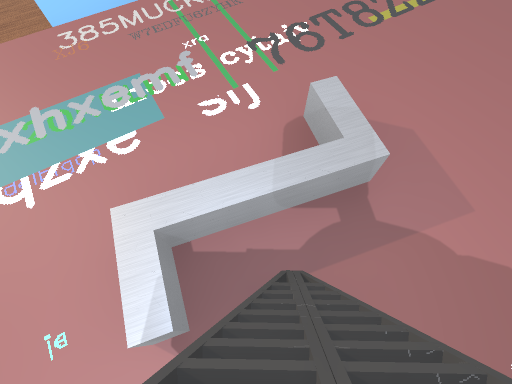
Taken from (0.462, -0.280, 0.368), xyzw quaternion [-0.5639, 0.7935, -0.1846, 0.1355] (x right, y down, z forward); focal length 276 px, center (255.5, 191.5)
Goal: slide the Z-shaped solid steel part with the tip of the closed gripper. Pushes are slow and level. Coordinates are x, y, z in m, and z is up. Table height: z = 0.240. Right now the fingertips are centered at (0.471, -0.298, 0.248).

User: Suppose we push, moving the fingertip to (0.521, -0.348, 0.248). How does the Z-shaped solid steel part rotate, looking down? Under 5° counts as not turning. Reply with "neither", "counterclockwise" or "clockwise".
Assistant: counterclockwise

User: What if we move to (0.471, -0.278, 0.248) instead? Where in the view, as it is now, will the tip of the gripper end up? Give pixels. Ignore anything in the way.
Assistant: (245, 306)
